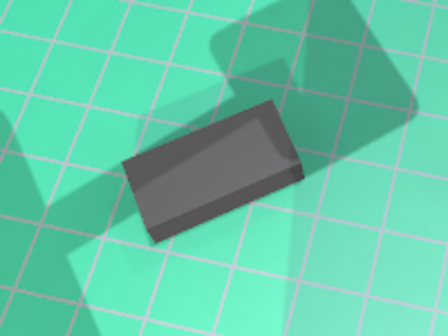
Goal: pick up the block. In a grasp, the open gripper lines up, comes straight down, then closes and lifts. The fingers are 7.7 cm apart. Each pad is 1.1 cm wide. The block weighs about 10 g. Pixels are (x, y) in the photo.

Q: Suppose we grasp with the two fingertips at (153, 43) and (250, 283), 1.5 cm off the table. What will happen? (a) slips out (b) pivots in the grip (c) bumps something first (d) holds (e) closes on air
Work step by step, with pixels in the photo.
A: Way in: clear.
Between the pads: nothing. They close 0.3 cm short of it.
Answer: e
